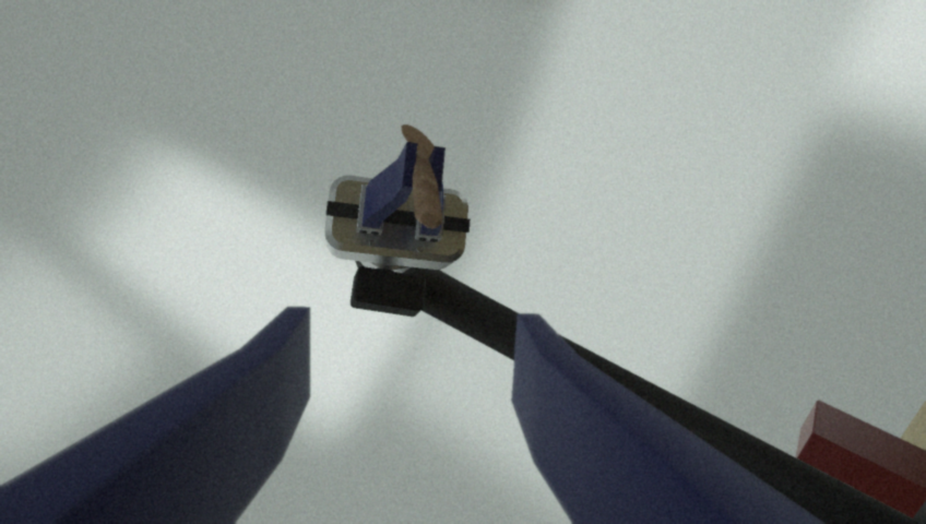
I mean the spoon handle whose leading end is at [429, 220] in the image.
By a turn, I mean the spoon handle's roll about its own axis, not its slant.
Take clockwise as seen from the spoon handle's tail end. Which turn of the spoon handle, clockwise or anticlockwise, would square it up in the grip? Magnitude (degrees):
clockwise, 30°

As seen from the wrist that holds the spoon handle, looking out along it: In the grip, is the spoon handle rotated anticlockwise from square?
yes

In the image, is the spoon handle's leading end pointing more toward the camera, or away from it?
toward
